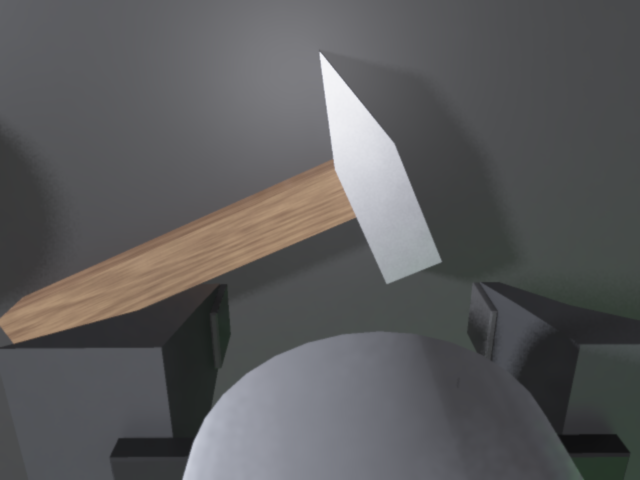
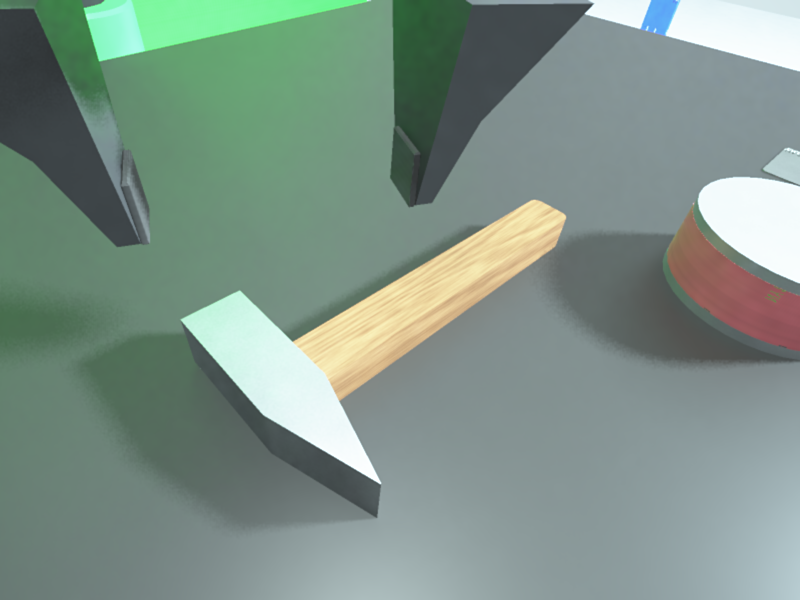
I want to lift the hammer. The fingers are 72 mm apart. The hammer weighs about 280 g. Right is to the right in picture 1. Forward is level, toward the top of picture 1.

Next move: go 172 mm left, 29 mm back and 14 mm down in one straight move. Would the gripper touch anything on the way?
No
